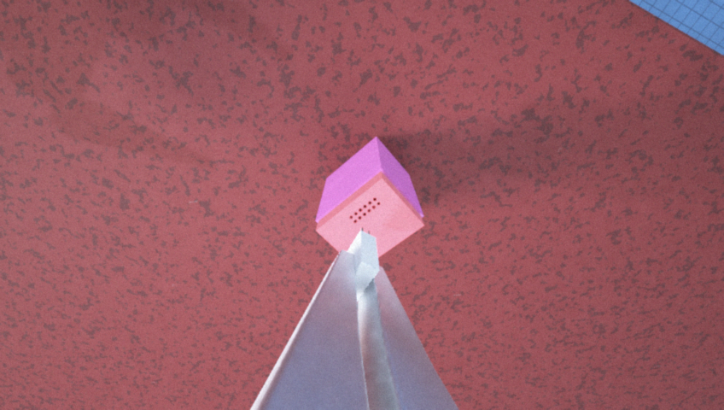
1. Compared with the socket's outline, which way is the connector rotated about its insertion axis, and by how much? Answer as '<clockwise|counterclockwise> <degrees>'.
counterclockwise 20
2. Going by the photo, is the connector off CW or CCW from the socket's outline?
It's off 20° CCW.
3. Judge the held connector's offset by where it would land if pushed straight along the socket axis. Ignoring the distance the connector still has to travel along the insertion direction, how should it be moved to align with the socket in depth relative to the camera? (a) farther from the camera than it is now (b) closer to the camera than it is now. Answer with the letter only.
b
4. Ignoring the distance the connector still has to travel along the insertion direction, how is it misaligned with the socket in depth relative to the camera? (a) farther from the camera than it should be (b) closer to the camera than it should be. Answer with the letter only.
a
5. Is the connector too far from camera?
Yes
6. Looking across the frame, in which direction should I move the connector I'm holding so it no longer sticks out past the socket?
To the right.
